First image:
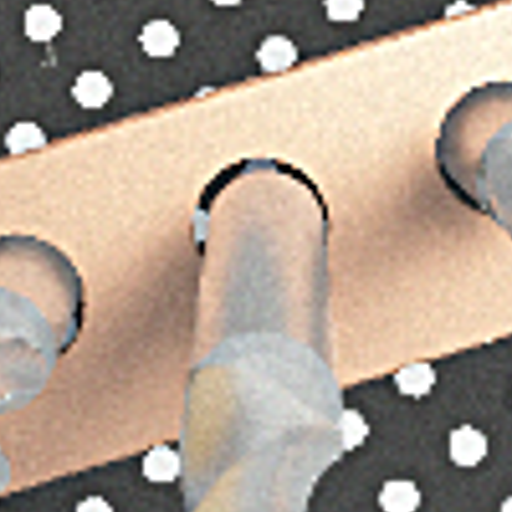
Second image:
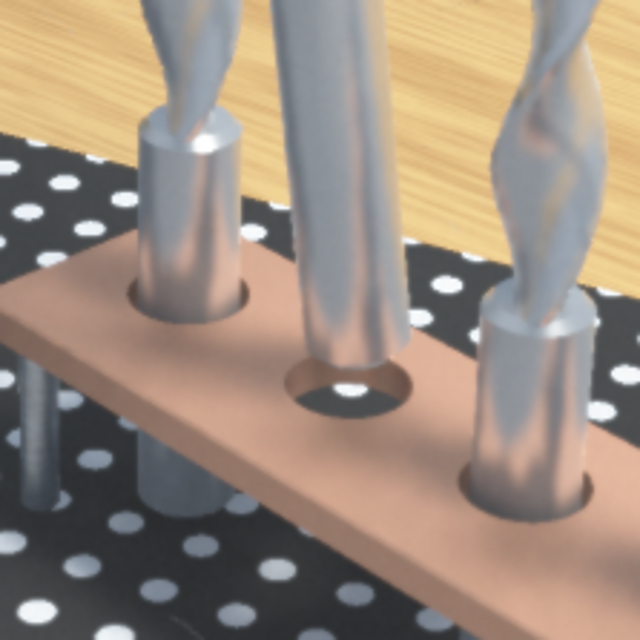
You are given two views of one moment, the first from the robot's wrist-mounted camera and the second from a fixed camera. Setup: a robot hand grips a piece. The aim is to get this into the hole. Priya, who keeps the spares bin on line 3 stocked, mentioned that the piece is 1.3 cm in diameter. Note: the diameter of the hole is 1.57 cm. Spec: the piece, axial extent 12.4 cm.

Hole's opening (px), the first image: (260,226)
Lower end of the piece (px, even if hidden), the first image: (266,225)
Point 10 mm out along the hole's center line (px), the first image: (262,241)
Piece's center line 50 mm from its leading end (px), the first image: (263,388)
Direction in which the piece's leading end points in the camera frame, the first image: [0.04, -0.07, 1.00]
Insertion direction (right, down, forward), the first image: [0.01, 0.04, 1.00]
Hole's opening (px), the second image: (348,384)
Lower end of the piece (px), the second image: (358,346)
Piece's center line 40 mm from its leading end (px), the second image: (331,50)
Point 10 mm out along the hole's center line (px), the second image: (351,313)
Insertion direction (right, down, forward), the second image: [-0.04, 0.89, 0.46]
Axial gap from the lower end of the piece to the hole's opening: 5 mm
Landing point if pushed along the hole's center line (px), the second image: (357,384)
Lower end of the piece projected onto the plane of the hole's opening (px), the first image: (264,218)
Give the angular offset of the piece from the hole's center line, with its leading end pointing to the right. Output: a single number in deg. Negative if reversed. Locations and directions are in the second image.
6.4
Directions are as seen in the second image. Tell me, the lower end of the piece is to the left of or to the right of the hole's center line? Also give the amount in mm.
Right, 1 mm
